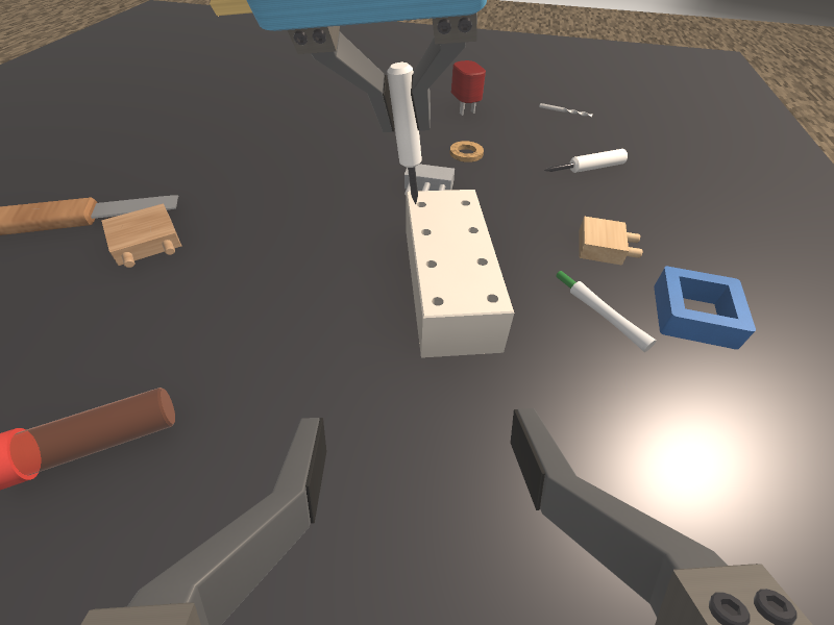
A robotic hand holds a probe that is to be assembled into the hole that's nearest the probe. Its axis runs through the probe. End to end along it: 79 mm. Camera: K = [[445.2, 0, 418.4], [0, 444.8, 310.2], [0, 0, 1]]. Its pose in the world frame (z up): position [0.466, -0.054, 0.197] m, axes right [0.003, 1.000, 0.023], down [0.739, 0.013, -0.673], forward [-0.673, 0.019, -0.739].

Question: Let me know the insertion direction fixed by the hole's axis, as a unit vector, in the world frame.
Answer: [0.00, 0.00, -1.00]
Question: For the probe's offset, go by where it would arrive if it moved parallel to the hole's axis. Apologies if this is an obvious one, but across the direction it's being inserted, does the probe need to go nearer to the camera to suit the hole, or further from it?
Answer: further
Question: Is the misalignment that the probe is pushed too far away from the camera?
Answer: No
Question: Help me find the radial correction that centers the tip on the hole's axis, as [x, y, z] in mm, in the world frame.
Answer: [-6.7, 3.7, 0.0]
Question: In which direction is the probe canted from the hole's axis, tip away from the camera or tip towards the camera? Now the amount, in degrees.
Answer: 1° towards
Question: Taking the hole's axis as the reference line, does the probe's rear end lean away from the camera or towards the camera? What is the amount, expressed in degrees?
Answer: 1° away
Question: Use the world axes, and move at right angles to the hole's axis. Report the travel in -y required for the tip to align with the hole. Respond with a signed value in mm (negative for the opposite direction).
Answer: -3.7
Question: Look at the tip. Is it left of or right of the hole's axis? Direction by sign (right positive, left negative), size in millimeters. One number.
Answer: -3.6
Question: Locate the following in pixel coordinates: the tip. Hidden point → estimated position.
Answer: [415, 204]
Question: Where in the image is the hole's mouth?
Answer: [421, 204]
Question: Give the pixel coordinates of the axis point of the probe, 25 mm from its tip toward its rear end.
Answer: [411, 167]
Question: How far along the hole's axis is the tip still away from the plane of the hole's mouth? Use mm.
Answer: 4.7 mm
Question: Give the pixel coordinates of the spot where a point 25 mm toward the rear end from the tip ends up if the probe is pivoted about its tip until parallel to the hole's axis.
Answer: [416, 167]
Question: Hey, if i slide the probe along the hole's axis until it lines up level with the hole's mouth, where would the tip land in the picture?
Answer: [415, 210]
